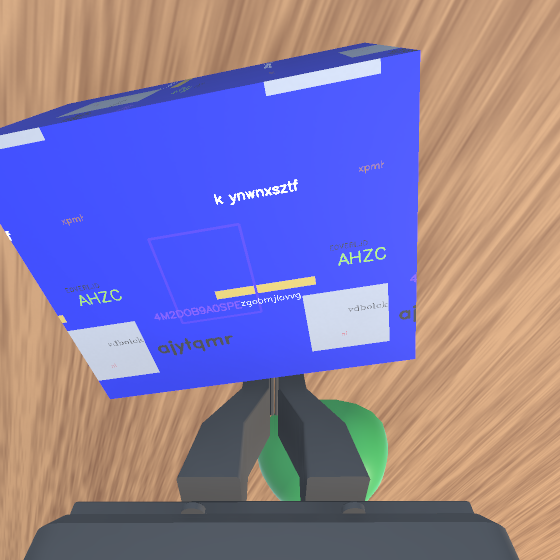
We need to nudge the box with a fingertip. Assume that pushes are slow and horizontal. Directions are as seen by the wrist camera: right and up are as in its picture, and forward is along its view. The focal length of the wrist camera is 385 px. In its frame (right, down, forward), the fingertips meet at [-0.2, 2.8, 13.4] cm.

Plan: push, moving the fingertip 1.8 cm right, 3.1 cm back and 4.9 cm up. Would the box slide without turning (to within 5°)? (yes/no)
no
